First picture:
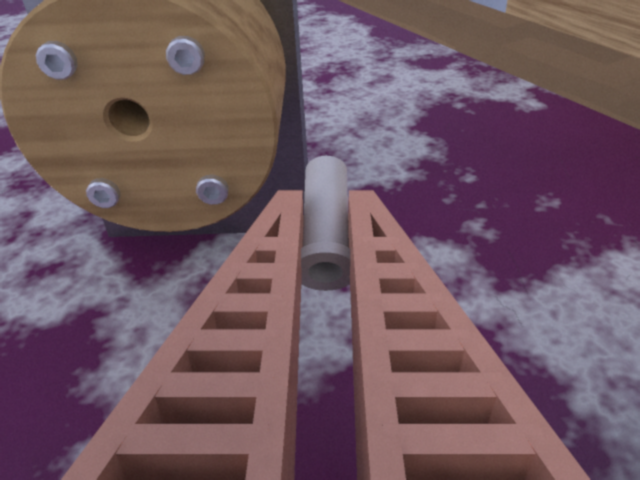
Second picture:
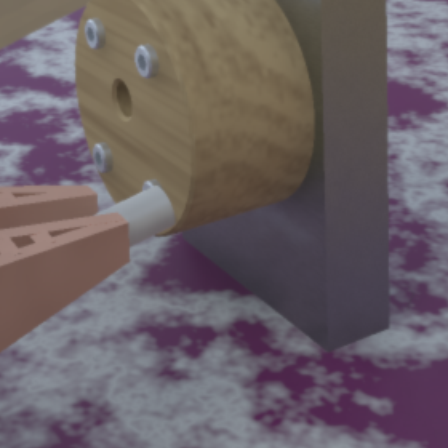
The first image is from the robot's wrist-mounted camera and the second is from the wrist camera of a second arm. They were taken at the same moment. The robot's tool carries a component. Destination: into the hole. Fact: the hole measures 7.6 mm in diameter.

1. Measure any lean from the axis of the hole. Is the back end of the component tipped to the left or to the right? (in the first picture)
right

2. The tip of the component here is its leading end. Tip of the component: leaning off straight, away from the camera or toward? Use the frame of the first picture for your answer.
Toward

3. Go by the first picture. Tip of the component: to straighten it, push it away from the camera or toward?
Away

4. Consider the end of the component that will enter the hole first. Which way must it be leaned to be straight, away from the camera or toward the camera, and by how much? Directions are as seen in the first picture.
Away from the camera, 10.5°

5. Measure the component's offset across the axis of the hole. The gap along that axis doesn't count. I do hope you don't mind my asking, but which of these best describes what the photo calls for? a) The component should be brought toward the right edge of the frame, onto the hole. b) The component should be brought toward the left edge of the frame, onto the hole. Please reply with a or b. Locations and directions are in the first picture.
b
